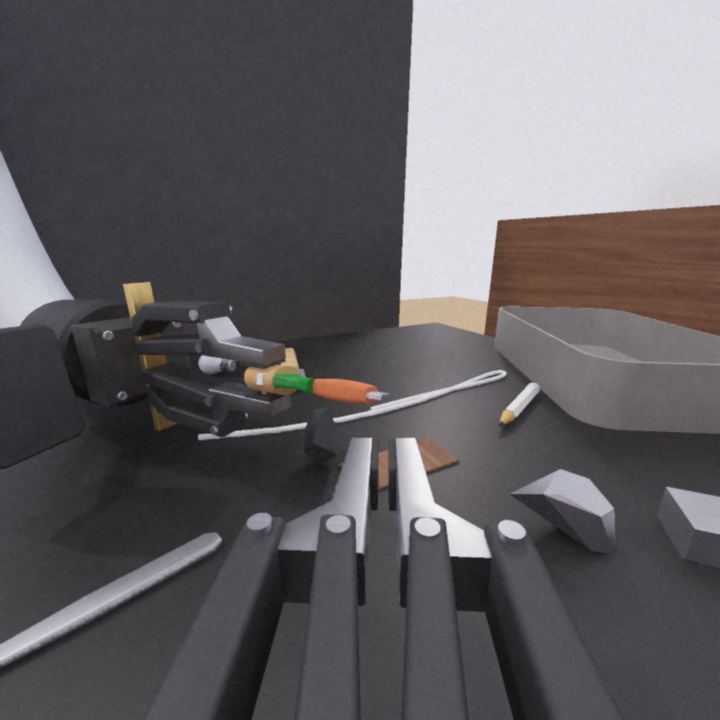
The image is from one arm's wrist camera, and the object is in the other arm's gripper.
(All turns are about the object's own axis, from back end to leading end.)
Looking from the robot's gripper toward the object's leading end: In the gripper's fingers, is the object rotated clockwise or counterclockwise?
counterclockwise
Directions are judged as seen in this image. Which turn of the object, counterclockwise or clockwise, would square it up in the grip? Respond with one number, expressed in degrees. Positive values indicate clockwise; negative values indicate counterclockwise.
-17
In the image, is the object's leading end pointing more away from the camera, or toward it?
toward
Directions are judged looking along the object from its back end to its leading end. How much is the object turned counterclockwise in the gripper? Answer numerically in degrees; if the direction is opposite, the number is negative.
17
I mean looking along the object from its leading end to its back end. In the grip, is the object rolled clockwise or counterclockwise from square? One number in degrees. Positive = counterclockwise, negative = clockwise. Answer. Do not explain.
-17
